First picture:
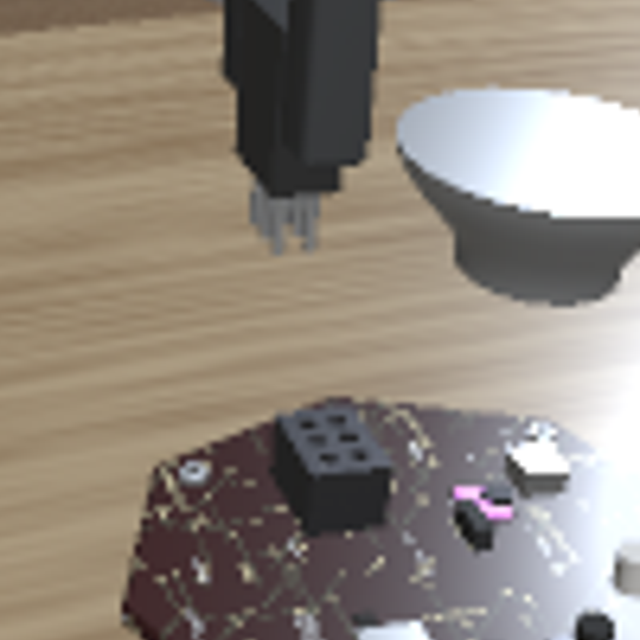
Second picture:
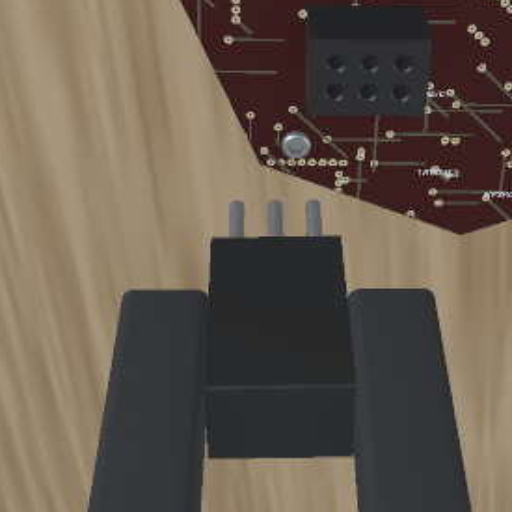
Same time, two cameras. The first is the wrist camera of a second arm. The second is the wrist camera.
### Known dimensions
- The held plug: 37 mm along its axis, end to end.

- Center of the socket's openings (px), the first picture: (333, 439)
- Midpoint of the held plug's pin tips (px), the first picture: (281, 236)
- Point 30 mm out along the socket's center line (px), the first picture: (350, 268)
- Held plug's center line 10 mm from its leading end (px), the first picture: (286, 177)
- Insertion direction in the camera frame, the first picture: [-0.03, 0.78, 0.63]
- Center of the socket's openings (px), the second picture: (368, 78)
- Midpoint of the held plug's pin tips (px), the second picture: (274, 220)
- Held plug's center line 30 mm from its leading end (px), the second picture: (279, 376)
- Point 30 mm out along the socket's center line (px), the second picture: (385, 191)
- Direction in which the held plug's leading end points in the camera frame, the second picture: [-0.02, -0.55, 0.83]
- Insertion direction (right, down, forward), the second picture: [-0.01, -0.55, 0.83]
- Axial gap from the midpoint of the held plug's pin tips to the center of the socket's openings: 28.9 mm
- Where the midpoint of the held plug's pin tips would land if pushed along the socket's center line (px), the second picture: (273, 110)
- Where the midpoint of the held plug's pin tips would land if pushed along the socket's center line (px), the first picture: (269, 396)
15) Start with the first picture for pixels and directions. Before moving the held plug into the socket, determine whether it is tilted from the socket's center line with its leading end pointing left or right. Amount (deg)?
0°
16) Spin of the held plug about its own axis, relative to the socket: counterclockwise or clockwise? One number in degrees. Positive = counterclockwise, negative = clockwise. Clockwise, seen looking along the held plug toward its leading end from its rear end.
1
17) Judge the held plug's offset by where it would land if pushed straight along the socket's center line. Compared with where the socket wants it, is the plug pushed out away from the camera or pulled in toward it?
Pushed out
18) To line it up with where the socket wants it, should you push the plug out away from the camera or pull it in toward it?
Pull in
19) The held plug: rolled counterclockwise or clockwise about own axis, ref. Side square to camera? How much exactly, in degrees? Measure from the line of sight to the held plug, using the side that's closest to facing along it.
Unclear from this view: probably between 8° clockwise and 29° counterclockwise. I'd look again from closer, or from another side.
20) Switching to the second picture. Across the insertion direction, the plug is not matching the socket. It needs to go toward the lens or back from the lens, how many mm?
Toward the lens, 4.3 mm.
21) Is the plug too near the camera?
No
